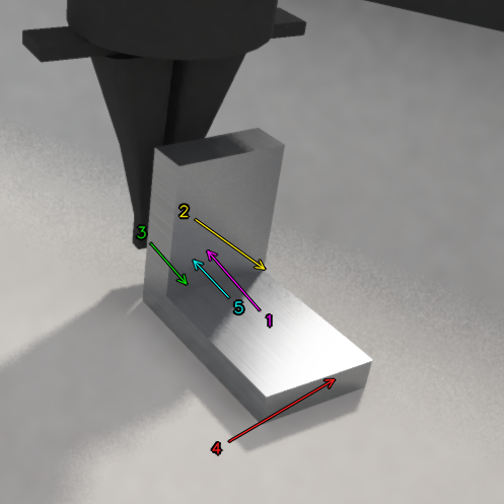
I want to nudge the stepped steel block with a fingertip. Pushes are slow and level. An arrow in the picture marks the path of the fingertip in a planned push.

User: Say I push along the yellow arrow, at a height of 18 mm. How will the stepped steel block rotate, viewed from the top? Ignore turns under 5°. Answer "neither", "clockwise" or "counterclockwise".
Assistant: clockwise

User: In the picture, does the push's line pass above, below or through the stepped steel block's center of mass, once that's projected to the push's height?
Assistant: Above it

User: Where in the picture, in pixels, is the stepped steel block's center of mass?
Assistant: [231, 272]

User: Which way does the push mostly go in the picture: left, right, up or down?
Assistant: right

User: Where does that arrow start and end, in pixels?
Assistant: From [195, 219] to [264, 268]
